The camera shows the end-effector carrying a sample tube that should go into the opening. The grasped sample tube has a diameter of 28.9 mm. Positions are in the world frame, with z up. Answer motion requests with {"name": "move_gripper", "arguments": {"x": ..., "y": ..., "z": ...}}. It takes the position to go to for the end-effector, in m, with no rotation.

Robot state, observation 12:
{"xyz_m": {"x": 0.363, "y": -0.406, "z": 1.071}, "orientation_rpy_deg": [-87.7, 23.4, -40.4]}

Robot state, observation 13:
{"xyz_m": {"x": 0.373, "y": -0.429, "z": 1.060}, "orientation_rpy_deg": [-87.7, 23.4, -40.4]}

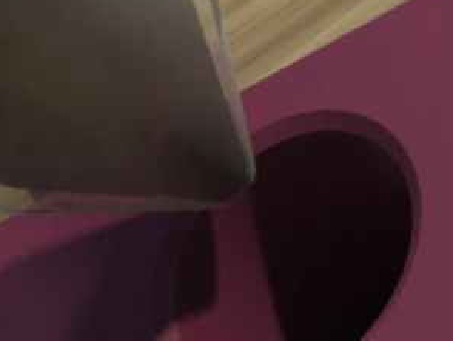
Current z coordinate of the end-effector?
1.060
